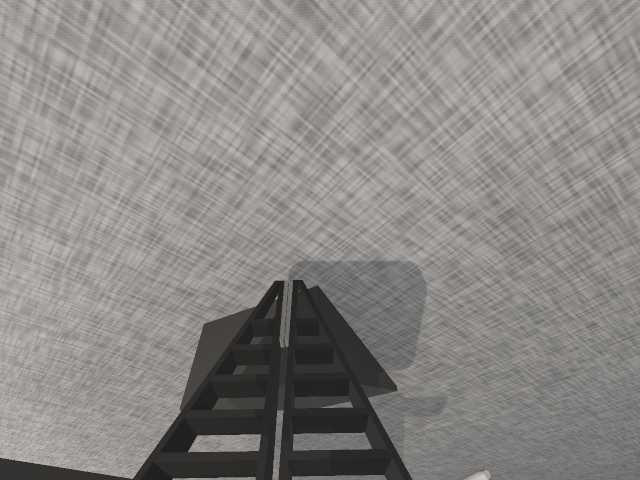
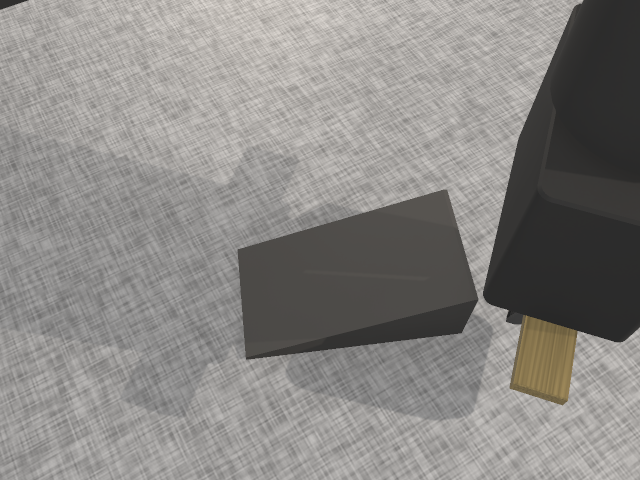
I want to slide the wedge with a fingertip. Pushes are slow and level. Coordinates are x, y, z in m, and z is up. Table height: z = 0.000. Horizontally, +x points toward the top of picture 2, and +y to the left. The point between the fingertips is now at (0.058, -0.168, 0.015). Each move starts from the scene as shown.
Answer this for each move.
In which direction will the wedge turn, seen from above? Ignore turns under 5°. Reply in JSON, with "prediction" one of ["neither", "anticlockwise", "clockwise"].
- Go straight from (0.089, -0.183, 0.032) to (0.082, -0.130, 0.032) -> {"prediction": "neither"}
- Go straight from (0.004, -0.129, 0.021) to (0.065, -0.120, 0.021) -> {"prediction": "anticlockwise"}
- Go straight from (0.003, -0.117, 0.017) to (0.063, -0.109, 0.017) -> {"prediction": "neither"}
